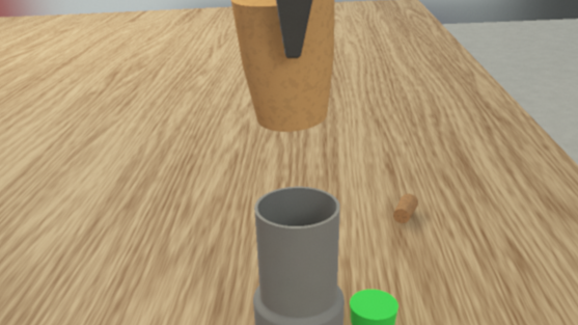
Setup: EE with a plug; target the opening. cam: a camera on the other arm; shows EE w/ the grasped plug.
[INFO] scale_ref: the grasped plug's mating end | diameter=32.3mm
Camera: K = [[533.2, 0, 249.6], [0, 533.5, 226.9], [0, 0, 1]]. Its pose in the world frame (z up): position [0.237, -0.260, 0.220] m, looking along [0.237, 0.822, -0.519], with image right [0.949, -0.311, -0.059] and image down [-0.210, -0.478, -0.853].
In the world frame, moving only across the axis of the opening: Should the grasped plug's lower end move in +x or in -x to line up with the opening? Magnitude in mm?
+x, 1 mm

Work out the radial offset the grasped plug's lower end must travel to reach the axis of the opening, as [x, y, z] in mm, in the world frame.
[1.2, -0.4, 0.0]

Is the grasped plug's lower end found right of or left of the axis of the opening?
Left

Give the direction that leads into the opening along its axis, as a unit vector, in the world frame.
[0.00, 0.00, -1.00]

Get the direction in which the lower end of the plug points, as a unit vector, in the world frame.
[0.08, 0.06, -1.00]

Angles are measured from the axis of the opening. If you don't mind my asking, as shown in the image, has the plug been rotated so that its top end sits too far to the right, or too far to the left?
Its top end sits 3° too far to the left.

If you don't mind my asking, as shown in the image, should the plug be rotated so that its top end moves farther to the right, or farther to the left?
Its top end should move 3° farther to the right.

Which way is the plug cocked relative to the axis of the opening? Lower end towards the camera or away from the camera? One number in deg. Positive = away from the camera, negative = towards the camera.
5

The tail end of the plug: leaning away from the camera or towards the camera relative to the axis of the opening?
Towards

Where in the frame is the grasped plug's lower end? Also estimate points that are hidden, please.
(292, 115)

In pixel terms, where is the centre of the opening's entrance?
(296, 206)

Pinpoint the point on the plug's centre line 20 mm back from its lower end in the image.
(287, 63)

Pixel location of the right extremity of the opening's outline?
(336, 205)

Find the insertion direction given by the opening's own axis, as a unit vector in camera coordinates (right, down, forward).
[0.06, 0.85, 0.52]

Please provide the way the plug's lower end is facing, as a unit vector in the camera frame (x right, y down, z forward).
[0.12, 0.80, 0.58]

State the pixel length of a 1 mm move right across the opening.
2.4

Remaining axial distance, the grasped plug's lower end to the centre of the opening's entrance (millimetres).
39 mm

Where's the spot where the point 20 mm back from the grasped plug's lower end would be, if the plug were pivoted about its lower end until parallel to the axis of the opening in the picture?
(291, 61)

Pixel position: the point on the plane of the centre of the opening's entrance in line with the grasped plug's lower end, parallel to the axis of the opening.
(293, 206)

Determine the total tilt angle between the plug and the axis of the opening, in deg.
6°
